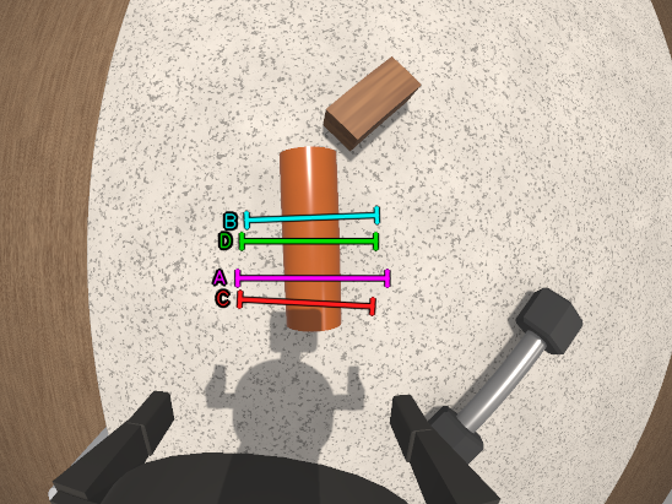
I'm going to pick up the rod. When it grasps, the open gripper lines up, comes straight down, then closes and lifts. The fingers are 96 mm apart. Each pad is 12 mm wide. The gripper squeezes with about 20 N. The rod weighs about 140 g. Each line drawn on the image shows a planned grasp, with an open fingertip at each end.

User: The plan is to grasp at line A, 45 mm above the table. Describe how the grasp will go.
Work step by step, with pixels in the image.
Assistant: Open fingertips: [237, 278] and [387, 278]
Way in: clear.
Between the pads: nothing. They close 5 mm short of it.
Answer: The fingers miss it, and close on air.
